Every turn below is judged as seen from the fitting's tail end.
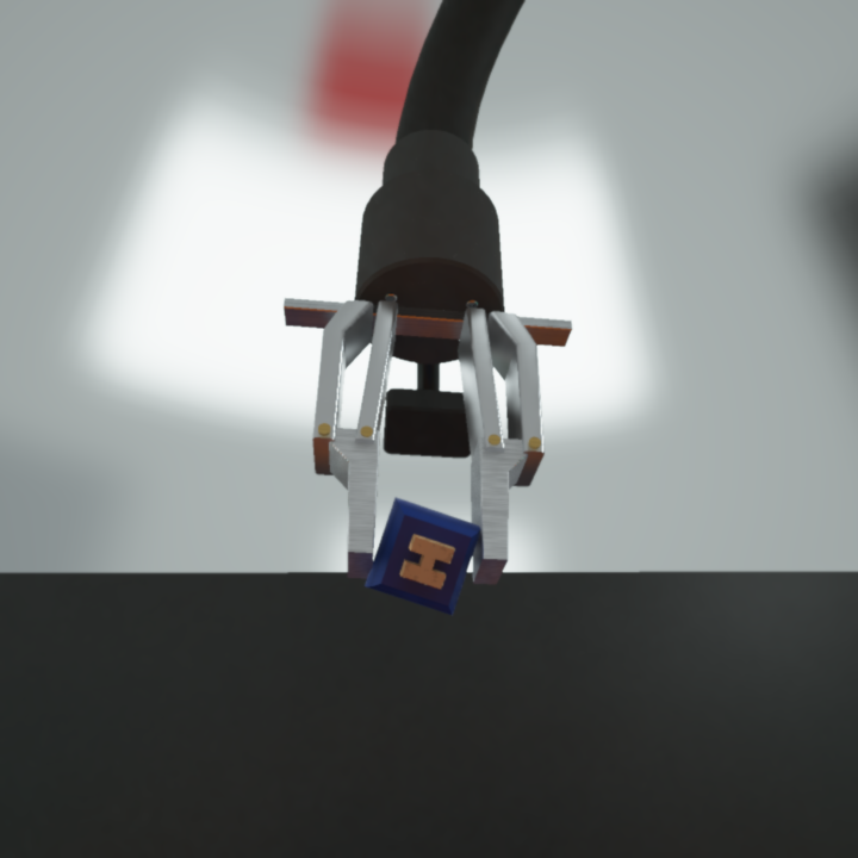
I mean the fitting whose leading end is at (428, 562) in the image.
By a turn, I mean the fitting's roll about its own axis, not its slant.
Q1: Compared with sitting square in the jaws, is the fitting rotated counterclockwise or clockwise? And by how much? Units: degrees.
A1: 16° counterclockwise
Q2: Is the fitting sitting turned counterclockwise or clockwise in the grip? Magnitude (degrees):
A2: 16° counterclockwise
